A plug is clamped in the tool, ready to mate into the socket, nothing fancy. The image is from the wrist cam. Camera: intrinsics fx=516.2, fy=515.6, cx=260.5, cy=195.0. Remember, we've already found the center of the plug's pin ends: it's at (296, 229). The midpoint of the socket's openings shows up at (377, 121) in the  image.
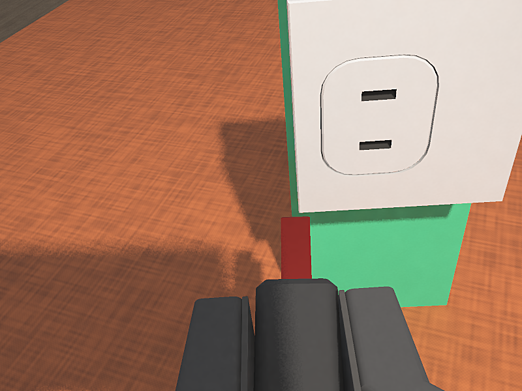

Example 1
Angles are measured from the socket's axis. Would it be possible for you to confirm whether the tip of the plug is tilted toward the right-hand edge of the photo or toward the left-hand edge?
It is tilted toward the right-hand edge.

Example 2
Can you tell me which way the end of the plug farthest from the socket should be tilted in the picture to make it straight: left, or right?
Right

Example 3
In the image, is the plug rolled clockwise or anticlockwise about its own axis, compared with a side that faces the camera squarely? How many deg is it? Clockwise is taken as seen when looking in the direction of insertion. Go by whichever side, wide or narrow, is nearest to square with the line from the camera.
1° anticlockwise

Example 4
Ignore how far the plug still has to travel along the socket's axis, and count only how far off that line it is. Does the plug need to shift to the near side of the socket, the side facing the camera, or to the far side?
near

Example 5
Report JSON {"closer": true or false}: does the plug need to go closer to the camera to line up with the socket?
{"closer": true}

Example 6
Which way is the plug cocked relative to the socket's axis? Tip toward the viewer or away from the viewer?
toward

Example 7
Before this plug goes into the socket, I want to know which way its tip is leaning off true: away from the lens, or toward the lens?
Toward the lens

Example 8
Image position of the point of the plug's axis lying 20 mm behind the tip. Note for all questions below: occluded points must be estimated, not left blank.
(298, 314)

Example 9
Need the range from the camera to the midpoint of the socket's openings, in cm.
11.5 cm

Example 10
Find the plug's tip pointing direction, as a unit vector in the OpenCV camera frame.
[0.02, -0.88, 0.48]

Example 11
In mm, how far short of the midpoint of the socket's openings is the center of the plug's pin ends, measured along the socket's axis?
9.7 mm

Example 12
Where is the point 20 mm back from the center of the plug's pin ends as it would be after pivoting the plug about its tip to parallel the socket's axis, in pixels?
(300, 299)

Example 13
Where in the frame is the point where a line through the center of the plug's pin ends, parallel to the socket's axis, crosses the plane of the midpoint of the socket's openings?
(294, 201)
